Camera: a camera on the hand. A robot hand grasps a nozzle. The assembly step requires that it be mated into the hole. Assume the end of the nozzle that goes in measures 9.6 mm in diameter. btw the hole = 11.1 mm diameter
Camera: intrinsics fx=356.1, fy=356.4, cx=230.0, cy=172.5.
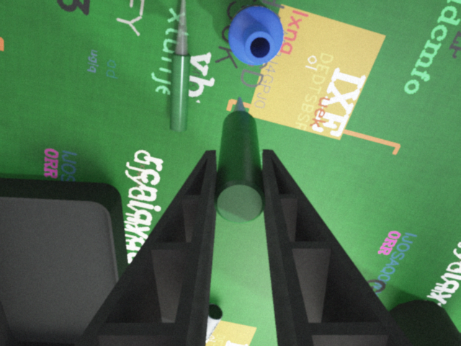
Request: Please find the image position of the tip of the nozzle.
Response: (239, 98)

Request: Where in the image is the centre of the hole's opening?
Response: (260, 47)

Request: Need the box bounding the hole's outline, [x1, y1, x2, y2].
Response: [250, 37, 270, 58]

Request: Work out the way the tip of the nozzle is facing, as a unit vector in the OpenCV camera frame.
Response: [0.02, -0.47, 0.88]

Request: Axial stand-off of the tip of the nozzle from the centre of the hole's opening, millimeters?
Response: Hard to tell from nearly end-on: about 18 to 40 mm. A look from the side would help.

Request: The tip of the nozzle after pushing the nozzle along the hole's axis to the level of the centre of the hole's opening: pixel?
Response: (239, 88)

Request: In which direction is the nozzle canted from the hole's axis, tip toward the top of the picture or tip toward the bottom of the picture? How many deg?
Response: 0°

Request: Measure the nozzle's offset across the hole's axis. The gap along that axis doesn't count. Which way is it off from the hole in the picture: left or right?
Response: Left

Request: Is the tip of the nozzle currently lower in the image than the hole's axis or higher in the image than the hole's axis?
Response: Lower

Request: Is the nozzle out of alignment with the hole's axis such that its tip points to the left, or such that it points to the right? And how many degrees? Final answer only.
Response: 0°
